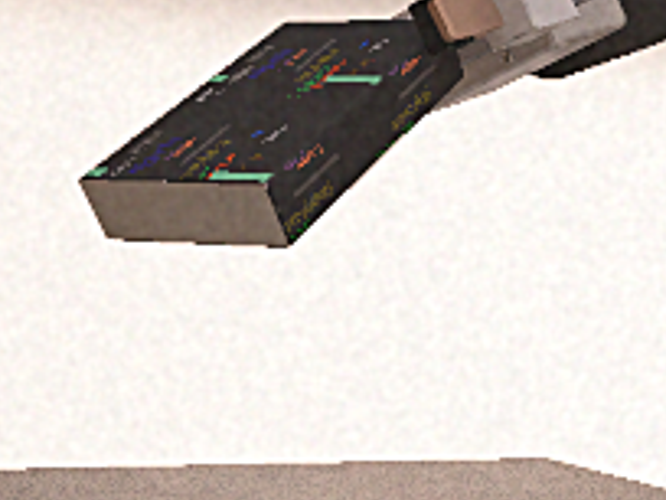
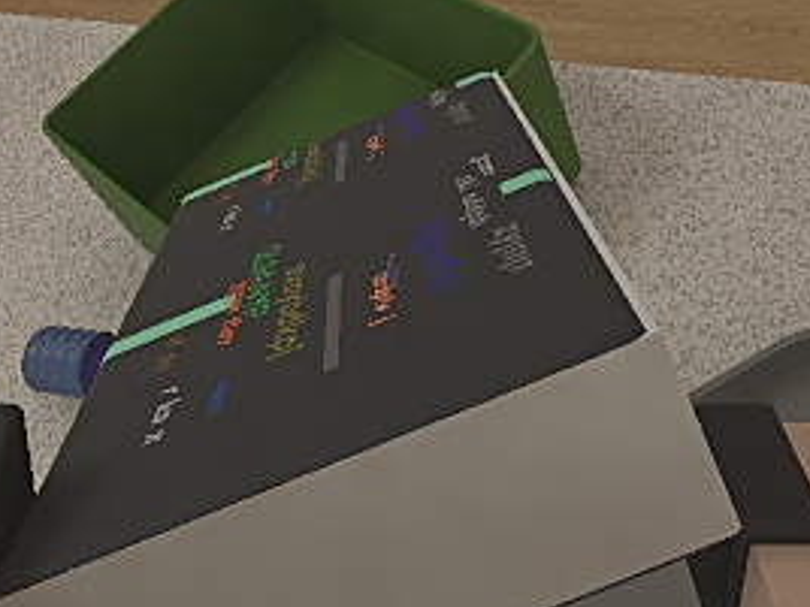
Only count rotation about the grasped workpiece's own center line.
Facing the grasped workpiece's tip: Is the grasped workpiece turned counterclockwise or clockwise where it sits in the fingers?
clockwise

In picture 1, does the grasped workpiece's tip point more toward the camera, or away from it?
toward
